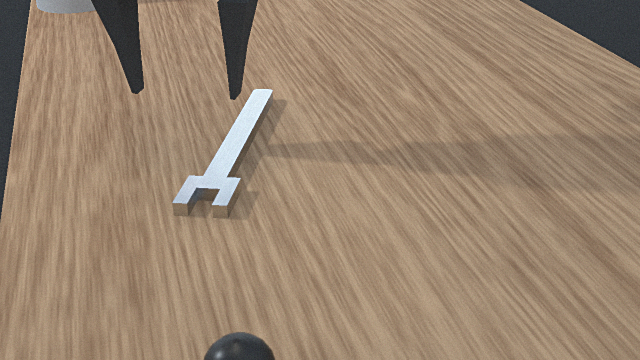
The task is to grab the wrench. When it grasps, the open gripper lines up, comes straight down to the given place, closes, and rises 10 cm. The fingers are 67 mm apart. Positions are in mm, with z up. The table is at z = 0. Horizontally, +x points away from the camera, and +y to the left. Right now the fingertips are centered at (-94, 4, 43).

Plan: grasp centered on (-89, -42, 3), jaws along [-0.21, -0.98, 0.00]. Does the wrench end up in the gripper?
Yes.
